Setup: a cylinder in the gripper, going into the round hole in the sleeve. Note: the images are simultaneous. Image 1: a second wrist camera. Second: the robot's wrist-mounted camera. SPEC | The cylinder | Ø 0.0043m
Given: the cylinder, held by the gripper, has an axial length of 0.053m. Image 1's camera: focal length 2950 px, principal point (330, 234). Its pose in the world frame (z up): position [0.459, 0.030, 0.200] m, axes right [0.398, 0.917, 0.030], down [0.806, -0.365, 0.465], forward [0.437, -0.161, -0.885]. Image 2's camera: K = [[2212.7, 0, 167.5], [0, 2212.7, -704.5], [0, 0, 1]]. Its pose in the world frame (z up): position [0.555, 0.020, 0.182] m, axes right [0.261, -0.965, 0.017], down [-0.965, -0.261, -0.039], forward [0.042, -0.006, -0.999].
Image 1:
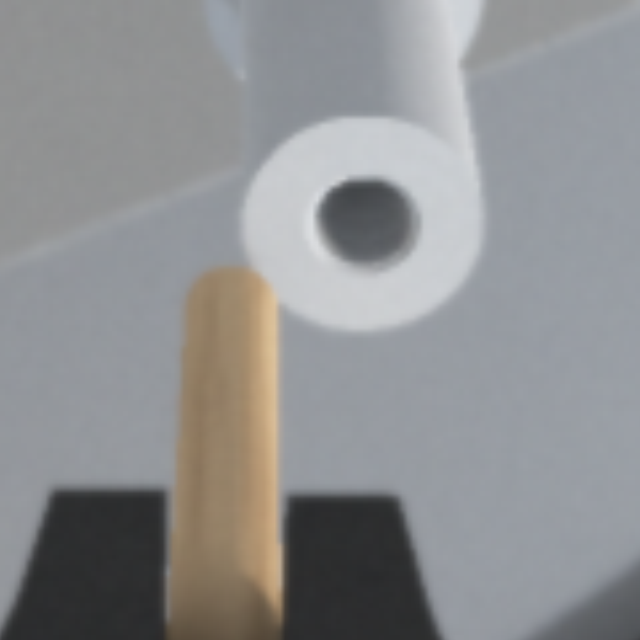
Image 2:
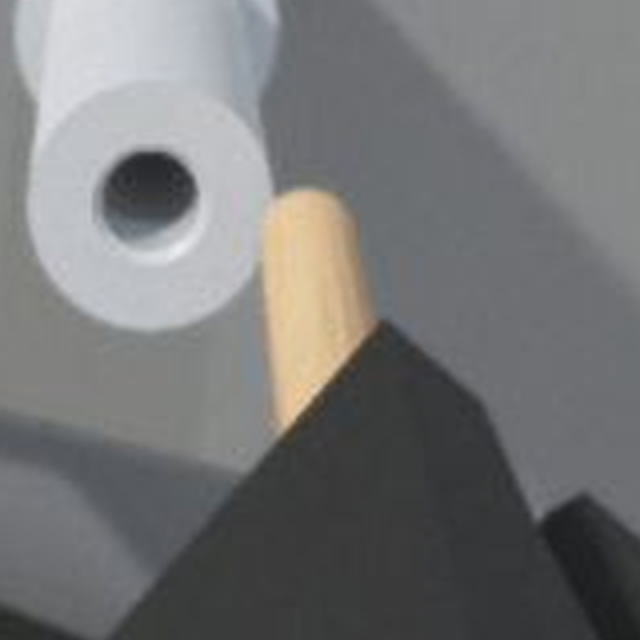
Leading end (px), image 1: (231, 306)
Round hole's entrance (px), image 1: (363, 225)
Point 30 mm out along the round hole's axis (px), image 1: (394, 597)
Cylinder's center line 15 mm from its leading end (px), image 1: (226, 468)
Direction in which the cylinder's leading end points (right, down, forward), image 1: [-0.02, -0.43, 0.90]
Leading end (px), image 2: (307, 237)
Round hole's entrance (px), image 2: (150, 204)
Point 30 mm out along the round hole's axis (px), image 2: (159, 553)
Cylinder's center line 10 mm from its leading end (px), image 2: (322, 342)
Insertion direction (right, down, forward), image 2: [-0.02, 0.04, 1.00]
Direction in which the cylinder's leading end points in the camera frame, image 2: [0.00, 0.00, 1.00]
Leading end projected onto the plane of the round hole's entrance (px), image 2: (305, 227)
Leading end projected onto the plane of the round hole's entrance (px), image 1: (231, 294)
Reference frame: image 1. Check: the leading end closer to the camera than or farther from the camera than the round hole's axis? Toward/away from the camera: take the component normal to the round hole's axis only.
Farther
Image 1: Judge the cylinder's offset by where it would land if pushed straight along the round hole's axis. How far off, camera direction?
3.4 mm too far from the camera.
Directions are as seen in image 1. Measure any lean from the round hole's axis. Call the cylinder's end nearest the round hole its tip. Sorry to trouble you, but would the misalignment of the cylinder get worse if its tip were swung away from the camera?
Yes
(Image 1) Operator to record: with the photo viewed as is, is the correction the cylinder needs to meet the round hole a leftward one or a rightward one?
Rightward
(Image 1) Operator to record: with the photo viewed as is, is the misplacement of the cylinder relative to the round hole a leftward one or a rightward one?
Leftward
